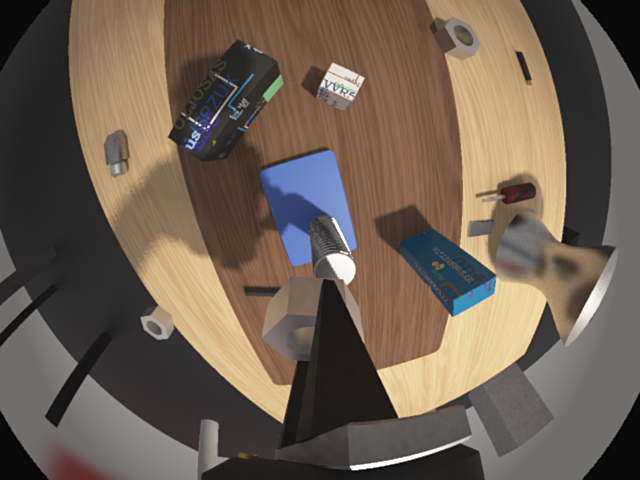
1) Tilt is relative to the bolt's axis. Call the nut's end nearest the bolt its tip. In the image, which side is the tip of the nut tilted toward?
Right

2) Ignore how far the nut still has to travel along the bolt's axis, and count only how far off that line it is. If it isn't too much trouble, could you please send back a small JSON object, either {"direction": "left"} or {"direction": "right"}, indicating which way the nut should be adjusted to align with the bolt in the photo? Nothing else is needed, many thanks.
{"direction": "right"}

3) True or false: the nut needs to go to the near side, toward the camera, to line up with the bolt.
True

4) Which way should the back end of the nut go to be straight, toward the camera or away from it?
Toward the camera, by 11°.
